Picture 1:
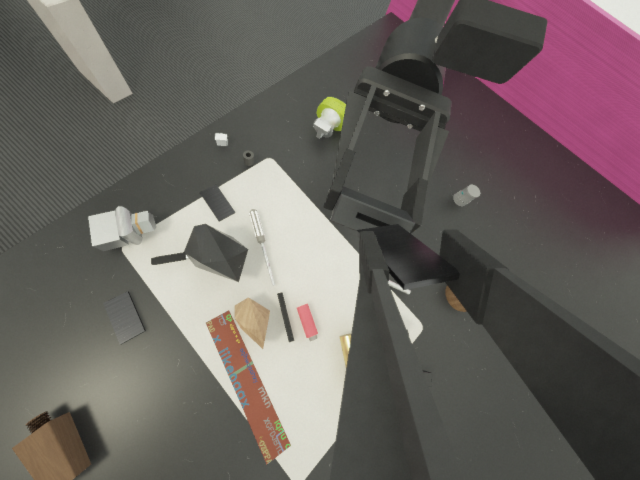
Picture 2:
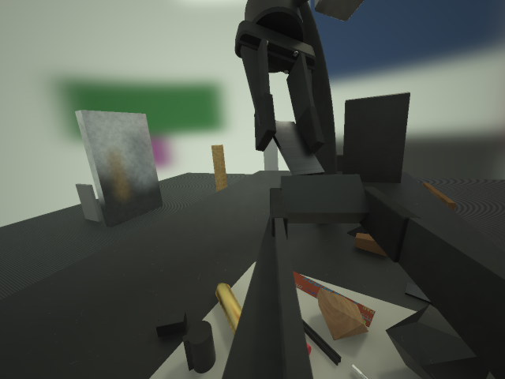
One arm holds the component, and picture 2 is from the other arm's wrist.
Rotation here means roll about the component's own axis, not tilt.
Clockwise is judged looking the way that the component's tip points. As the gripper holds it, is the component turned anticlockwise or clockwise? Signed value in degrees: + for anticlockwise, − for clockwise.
-1
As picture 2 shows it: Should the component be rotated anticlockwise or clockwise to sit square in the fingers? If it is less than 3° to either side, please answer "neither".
neither
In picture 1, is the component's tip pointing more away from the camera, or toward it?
away
